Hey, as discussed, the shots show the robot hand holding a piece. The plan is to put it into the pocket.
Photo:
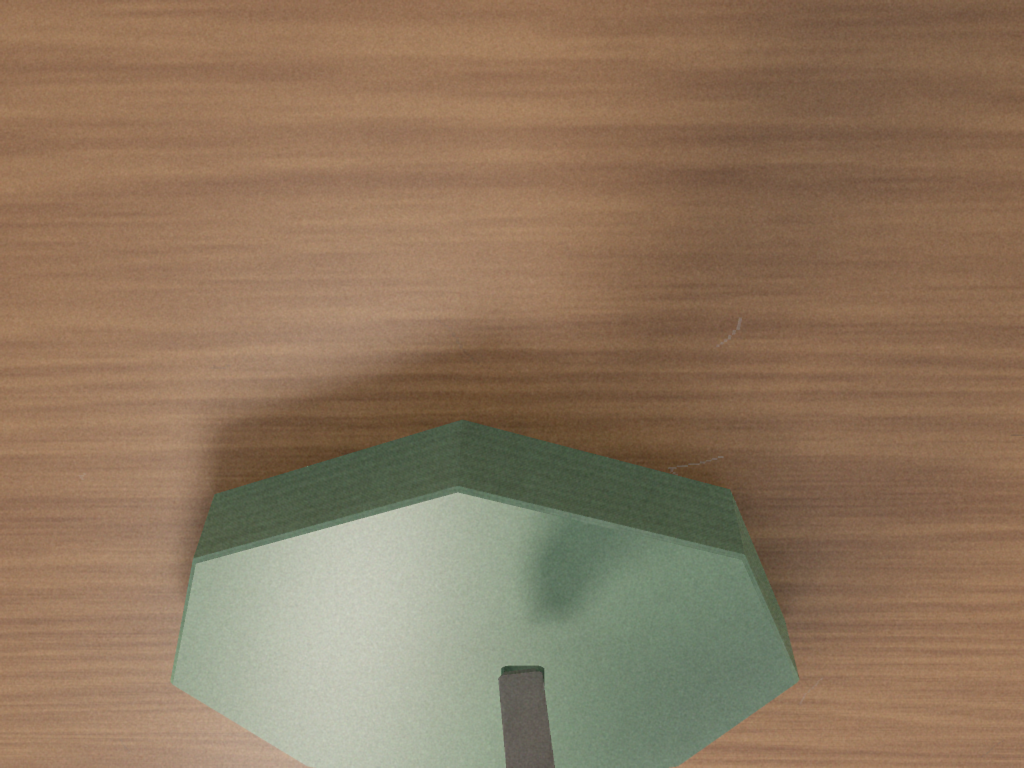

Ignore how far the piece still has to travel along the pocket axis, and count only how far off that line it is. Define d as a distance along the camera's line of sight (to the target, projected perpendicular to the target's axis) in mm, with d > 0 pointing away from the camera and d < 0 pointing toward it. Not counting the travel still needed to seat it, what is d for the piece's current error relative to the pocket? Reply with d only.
-15.9
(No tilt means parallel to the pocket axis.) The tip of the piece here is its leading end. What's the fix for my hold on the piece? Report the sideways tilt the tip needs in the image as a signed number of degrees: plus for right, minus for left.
6°
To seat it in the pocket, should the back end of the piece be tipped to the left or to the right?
left
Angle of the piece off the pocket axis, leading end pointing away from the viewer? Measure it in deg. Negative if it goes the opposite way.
3
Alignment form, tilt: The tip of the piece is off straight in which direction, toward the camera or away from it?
The tip is off straight by 3° away from the camera.
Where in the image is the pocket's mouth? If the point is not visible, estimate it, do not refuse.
(523, 690)
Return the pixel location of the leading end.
(521, 696)
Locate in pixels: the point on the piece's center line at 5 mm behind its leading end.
(525, 733)
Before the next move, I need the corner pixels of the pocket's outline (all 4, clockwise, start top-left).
(500, 665), (544, 665), (544, 713), (504, 713)
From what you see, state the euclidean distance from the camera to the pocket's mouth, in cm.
13.4 cm
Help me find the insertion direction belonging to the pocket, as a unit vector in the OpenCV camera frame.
[0.01, -0.71, 0.71]
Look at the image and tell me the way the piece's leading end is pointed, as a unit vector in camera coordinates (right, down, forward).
[-0.10, -0.67, 0.74]
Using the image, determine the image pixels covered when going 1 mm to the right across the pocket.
6.5
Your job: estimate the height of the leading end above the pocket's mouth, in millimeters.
7.9
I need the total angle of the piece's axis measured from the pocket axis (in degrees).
7
